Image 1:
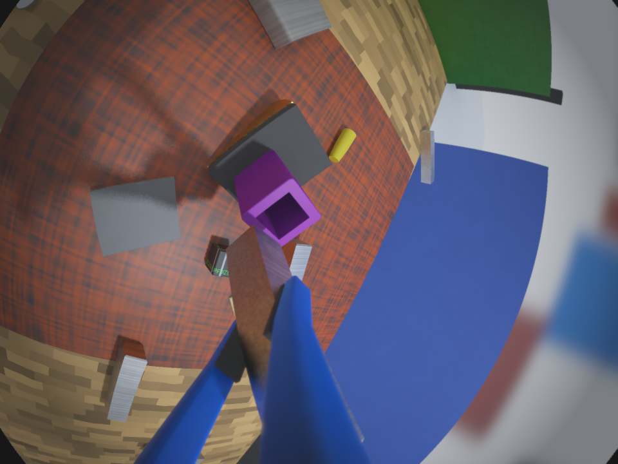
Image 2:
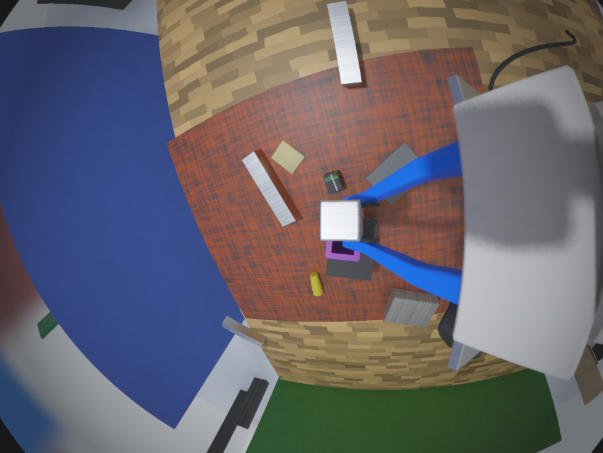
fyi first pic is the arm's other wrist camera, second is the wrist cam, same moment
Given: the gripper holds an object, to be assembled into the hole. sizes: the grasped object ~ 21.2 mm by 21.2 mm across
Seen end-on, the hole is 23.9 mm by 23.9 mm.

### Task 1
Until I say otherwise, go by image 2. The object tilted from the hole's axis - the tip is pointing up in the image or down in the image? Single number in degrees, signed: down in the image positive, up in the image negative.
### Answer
1.2

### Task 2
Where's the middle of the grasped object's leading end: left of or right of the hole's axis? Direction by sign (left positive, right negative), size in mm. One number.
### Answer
-9.2

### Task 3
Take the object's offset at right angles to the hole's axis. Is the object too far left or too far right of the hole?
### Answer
right

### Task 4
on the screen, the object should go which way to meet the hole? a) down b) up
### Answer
a

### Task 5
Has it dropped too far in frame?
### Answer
No
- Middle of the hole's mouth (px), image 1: (283, 217)
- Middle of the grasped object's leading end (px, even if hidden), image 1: (253, 245)
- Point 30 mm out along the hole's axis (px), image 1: (300, 251)
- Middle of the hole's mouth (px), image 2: (343, 242)
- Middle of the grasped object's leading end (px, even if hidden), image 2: (351, 223)
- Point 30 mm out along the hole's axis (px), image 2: (340, 245)
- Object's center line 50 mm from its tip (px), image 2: (347, 222)
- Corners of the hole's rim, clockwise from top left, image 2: (333, 230), (356, 232), (353, 255), (331, 252)
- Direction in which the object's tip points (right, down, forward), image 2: [0.25, 0.02, 0.97]
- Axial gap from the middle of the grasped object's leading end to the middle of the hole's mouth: 13.0 mm
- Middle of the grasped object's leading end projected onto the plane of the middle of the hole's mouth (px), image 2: (352, 223)
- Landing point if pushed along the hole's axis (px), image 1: (249, 230)
